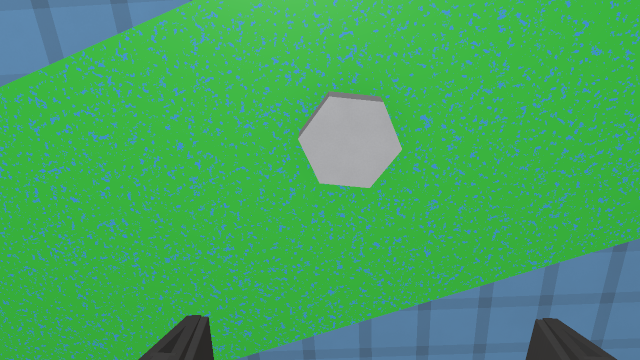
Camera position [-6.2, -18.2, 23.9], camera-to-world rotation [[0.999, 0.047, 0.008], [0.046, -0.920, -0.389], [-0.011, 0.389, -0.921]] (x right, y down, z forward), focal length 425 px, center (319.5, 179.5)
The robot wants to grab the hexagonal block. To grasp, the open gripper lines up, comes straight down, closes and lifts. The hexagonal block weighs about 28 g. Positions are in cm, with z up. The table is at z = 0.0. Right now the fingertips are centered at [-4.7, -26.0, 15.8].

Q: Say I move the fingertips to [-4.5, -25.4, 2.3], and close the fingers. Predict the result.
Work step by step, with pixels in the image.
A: Open fingertips: [276, 147] and [422, 148]
Their height above the table: 2.3 cm
Way in: clear.
Between the pads: nothing. They close 0.8 cm short of it.
Answer: The fingers miss it, and close on air.

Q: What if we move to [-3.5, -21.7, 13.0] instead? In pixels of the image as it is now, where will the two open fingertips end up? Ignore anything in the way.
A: [272, 144] and [563, 145]

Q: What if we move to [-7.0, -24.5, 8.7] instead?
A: [196, 174] and [397, 175]

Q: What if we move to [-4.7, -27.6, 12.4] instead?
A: [239, 305] and [471, 306]

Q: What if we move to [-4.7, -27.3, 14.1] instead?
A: [228, 332] and [492, 335]

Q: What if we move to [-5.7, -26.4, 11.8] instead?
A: [212, 261] and [444, 263]
